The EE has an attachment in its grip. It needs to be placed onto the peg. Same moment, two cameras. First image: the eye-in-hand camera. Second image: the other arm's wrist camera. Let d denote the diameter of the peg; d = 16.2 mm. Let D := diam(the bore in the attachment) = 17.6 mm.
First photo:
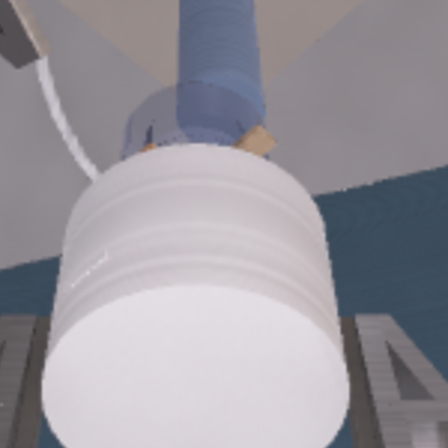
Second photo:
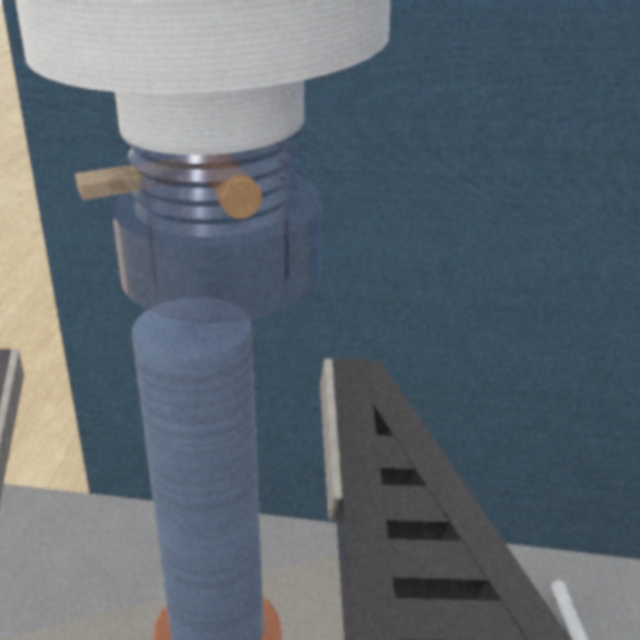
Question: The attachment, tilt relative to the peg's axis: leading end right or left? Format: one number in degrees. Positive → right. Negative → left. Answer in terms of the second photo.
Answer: 0.0

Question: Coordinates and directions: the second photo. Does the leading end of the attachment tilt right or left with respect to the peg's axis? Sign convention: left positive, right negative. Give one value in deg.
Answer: 0.0

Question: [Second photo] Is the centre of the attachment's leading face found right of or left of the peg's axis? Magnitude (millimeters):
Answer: right, 4.4 mm

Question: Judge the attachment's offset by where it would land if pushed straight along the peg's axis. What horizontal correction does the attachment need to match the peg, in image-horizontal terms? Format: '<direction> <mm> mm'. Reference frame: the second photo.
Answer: left 4.4 mm

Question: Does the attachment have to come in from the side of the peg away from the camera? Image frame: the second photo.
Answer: No
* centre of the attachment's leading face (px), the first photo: (195, 144)
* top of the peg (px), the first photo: (220, 113)
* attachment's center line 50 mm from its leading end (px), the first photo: (195, 350)
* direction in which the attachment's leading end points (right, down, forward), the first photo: [0.01, -0.57, 0.82]
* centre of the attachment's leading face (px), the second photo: (220, 273)
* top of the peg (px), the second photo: (191, 326)
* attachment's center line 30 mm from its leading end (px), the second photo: (206, 30)
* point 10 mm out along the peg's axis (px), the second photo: (186, 260)
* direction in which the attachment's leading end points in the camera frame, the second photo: [0.05, 0.83, 0.56]
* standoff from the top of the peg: 8.6 mm
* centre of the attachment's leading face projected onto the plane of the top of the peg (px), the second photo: (224, 330)
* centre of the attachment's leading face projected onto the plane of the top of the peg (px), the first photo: (195, 117)
